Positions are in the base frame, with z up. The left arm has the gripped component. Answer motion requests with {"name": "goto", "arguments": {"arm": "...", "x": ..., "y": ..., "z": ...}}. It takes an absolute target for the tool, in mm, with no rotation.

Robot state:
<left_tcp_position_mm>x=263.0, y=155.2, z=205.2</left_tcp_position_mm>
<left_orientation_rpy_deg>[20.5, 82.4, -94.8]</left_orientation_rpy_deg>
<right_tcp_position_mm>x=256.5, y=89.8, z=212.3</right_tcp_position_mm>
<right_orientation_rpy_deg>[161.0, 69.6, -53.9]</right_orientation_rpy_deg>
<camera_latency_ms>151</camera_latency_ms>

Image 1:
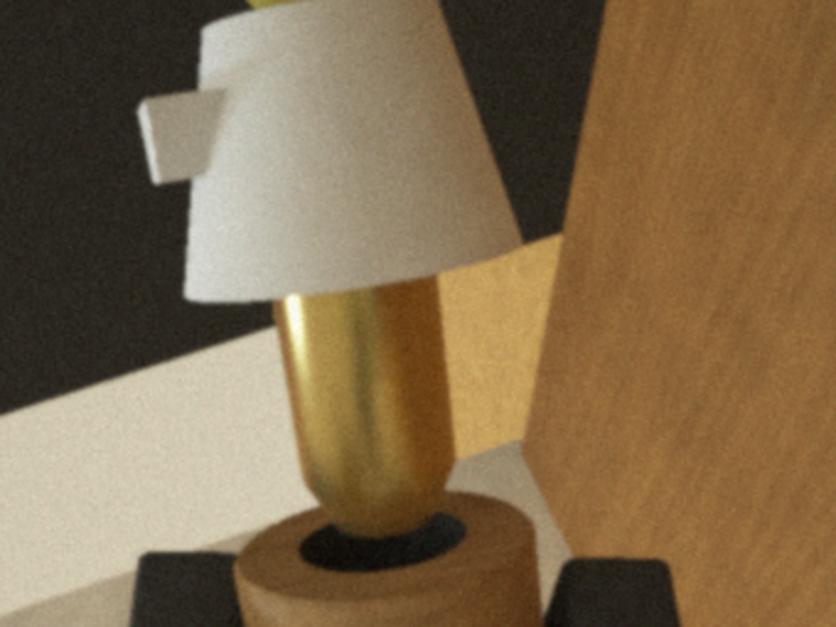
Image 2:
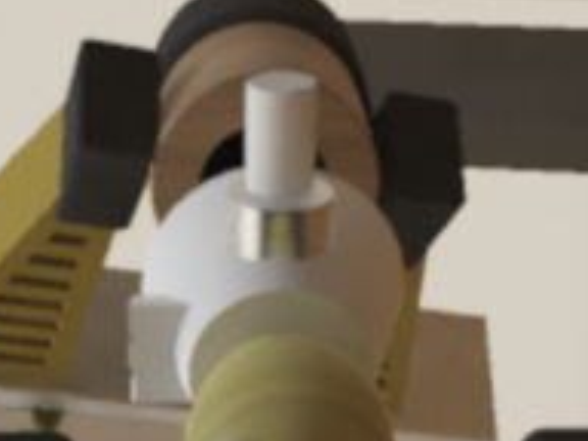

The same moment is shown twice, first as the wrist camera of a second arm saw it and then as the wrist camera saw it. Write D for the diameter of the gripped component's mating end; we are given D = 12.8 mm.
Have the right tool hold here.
{"name": "goto", "arguments": {"arm": "right", "x": 256.5, "y": 89.8, "z": 212.3}}
